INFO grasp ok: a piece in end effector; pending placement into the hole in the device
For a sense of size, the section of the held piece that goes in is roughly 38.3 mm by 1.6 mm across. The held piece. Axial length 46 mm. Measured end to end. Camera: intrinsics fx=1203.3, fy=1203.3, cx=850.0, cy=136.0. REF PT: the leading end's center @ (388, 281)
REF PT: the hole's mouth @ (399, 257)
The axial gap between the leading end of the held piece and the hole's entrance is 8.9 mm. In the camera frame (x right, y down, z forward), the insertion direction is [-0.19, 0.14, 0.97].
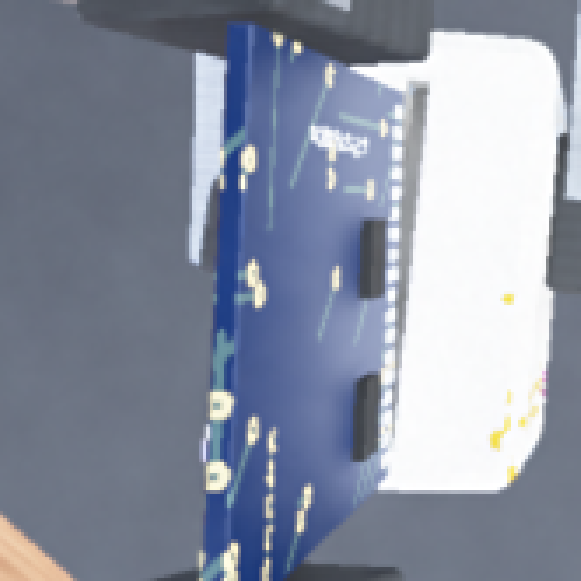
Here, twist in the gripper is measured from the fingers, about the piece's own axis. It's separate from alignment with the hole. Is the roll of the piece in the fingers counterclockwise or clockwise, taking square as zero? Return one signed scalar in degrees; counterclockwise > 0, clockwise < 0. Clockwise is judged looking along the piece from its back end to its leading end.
-0.1
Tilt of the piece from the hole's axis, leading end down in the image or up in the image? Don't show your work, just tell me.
Up
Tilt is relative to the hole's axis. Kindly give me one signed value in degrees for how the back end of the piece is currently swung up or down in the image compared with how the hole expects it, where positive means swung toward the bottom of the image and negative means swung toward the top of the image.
+4.6°
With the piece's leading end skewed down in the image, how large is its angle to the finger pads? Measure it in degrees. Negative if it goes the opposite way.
-4.6
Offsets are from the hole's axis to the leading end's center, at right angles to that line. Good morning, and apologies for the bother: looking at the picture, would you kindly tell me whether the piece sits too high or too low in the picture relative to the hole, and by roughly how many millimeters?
Too low, by 2.8 mm
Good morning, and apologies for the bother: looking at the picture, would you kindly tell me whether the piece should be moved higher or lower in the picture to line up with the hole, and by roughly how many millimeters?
Higher, by 2.8 mm
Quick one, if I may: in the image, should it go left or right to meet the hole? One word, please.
left
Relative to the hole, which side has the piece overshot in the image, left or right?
Right
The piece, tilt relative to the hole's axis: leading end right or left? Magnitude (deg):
2.0° right
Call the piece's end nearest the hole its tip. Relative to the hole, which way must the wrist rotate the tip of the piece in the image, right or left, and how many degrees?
Left, 2.0 degrees
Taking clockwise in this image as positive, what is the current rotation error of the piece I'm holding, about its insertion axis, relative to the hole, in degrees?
-2.7°
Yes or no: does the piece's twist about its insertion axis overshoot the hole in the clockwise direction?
No
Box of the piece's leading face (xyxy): [373, 92, 404, 475]
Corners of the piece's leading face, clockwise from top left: (387, 92), (404, 92), (389, 474), (373, 475)
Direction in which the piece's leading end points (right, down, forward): [-0.15, 0.06, 0.99]
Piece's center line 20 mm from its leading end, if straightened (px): (345, 276)
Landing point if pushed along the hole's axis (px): (403, 283)
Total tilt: 5.1°
